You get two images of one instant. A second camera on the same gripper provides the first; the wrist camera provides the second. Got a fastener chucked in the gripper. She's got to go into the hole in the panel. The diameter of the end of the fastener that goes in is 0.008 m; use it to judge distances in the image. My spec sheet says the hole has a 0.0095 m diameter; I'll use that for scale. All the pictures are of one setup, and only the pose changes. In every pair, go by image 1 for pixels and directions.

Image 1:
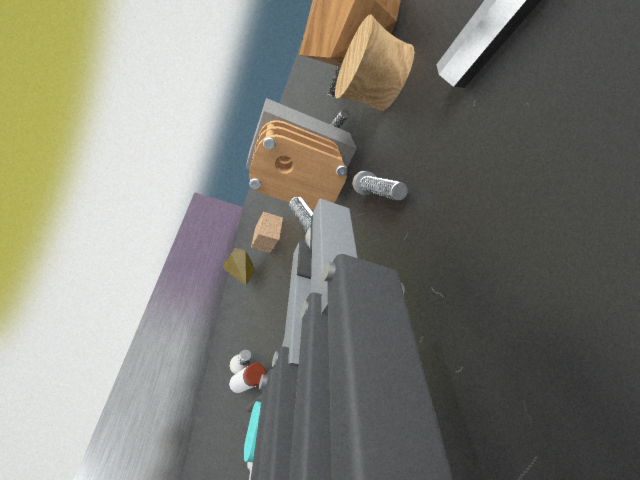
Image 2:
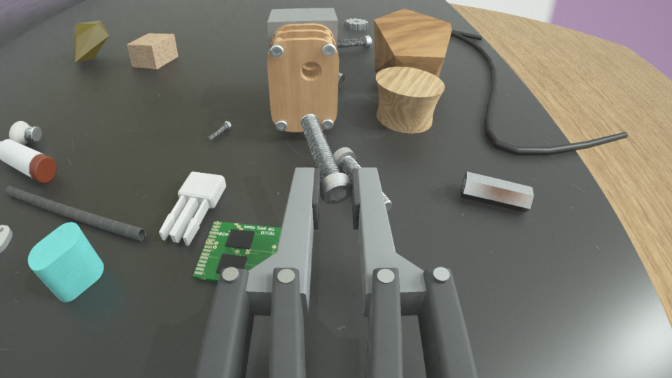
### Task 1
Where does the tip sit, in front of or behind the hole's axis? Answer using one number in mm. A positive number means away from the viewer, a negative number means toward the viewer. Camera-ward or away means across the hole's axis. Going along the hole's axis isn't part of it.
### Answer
4
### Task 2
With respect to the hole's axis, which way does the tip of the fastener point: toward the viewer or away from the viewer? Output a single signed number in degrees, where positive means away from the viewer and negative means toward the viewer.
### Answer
9
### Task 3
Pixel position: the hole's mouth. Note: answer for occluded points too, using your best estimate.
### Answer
[284, 164]
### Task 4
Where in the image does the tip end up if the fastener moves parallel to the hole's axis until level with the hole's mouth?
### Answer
[295, 171]

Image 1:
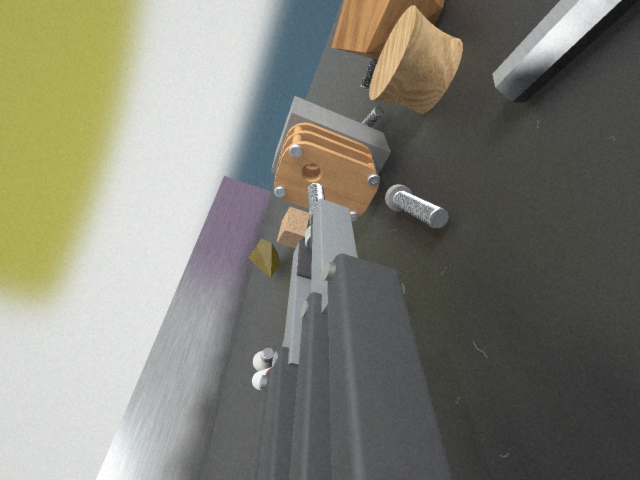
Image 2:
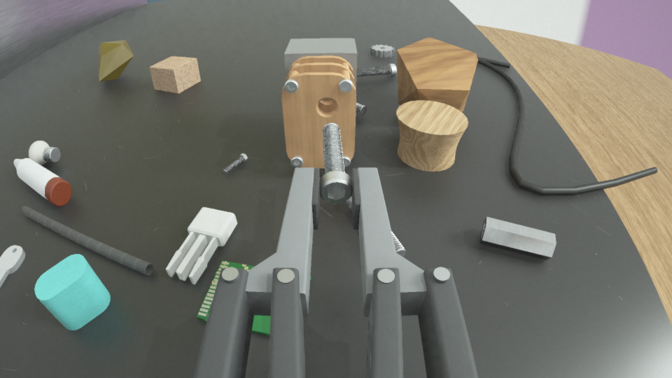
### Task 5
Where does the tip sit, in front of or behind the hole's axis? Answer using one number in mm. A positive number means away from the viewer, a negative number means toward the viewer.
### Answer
-2
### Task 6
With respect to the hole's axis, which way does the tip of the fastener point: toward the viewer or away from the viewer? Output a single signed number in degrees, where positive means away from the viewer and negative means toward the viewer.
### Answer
2
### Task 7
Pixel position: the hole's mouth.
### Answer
[311, 172]
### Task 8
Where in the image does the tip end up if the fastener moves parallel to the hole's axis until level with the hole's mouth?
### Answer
[316, 170]

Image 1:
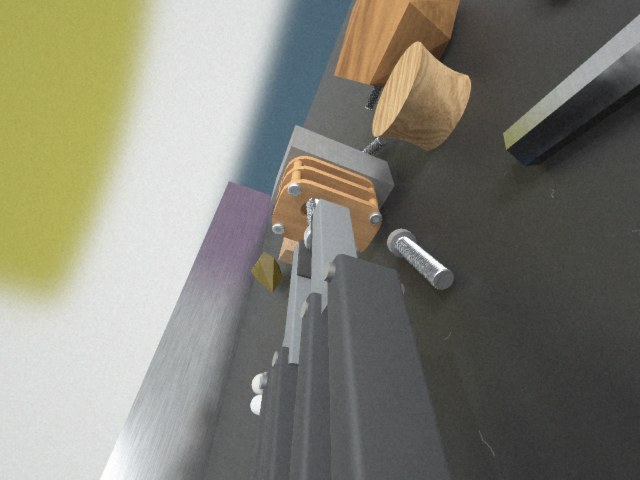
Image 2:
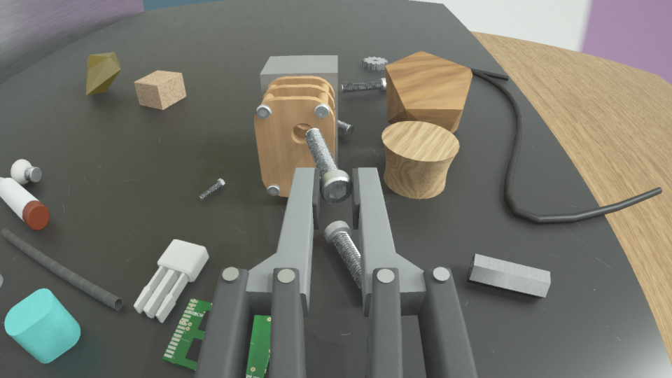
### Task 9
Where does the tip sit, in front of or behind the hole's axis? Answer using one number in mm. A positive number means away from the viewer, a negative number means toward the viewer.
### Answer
-5
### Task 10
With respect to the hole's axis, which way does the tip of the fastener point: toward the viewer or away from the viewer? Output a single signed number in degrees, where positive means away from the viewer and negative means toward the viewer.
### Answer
15
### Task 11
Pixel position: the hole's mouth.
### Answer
[311, 210]
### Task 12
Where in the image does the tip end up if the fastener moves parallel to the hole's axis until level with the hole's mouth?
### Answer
[313, 203]

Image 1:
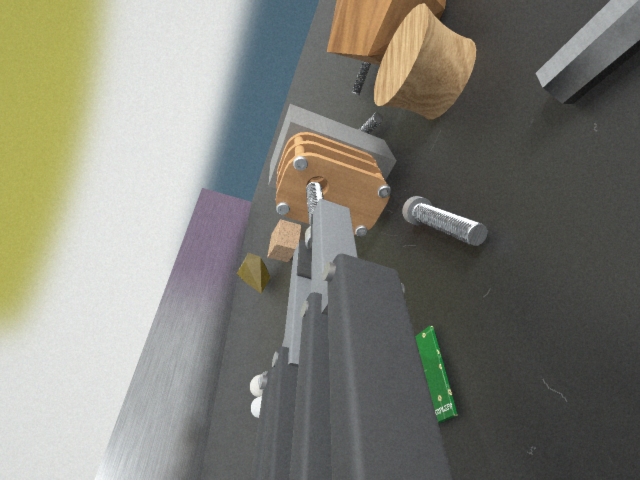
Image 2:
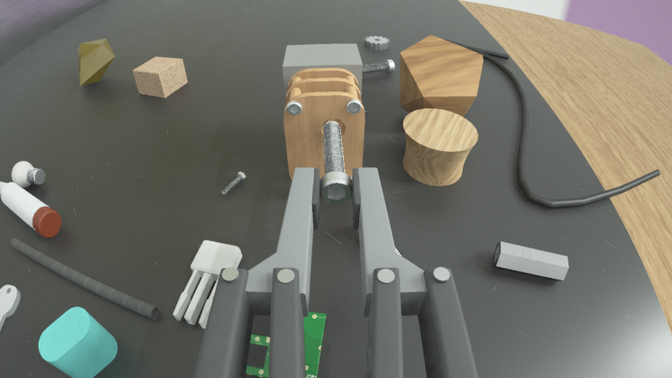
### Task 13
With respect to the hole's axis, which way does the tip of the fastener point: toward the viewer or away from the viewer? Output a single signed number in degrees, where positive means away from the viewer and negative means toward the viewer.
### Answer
0
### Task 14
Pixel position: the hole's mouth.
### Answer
[317, 186]
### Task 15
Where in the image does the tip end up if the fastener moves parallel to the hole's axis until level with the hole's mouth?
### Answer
[313, 186]

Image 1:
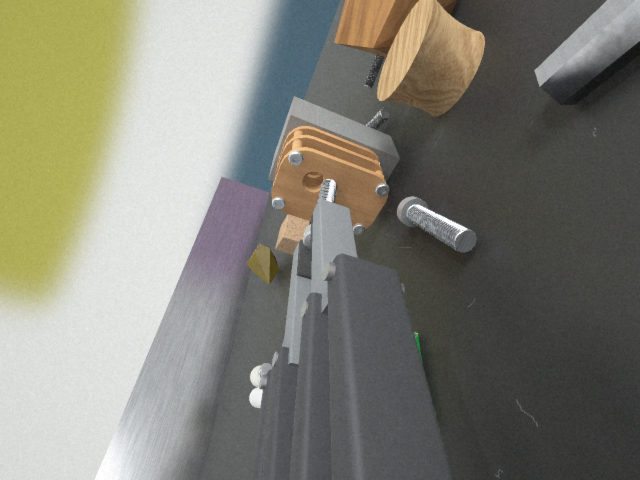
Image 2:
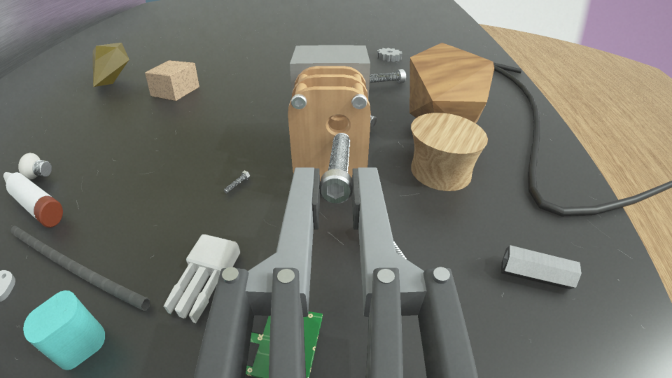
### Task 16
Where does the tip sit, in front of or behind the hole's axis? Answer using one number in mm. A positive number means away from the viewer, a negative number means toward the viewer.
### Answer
2
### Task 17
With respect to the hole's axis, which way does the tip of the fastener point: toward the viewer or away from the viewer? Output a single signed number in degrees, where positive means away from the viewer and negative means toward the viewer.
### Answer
-1
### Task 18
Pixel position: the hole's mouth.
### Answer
[313, 182]
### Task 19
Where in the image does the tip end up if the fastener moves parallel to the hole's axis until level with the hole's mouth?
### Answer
[329, 184]

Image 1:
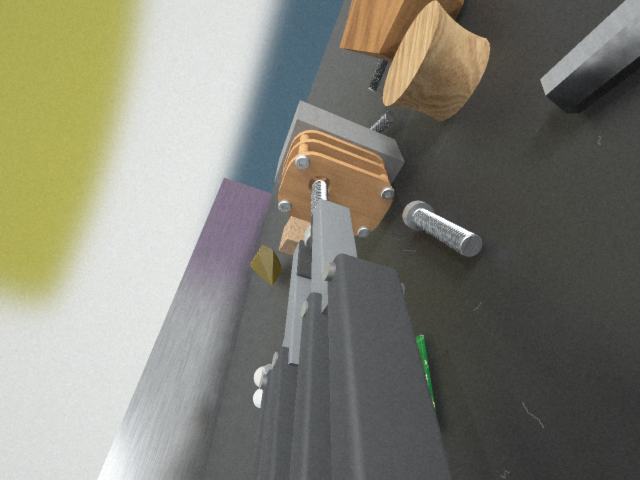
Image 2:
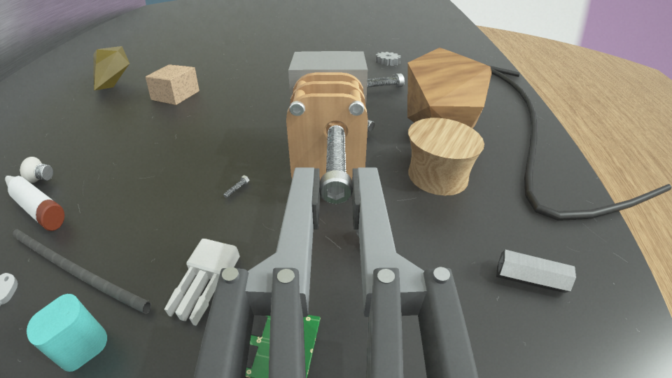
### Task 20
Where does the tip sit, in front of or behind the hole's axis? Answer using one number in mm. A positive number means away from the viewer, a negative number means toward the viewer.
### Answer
0
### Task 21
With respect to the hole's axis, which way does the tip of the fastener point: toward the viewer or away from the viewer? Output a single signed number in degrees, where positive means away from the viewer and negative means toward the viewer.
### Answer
0
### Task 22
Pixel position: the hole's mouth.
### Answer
[319, 185]
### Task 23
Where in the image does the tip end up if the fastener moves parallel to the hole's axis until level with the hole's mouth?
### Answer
[319, 185]
